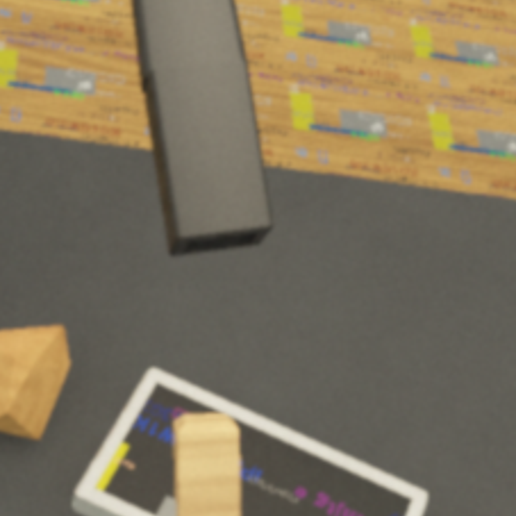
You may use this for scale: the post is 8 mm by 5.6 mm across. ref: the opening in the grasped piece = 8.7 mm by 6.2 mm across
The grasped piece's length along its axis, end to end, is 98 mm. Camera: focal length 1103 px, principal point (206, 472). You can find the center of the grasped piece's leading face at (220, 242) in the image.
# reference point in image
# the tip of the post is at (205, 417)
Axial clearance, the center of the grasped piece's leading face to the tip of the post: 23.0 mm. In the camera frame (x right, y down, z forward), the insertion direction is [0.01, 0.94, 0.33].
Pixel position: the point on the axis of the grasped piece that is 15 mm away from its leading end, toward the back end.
(201, 123)

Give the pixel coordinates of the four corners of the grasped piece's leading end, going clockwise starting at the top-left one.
(176, 240), (275, 227), (261, 245), (168, 257)

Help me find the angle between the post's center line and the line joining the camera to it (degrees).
73

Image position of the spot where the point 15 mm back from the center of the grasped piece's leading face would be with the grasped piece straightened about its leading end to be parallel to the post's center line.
(219, 115)

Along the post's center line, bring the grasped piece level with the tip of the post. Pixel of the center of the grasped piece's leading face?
(222, 421)

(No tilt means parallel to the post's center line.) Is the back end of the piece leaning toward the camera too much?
No

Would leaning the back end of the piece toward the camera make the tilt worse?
No

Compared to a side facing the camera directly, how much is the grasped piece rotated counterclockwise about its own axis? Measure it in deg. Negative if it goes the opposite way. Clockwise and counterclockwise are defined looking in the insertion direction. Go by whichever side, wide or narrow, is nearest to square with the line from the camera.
10

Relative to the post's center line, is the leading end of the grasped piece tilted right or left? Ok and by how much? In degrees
8° right
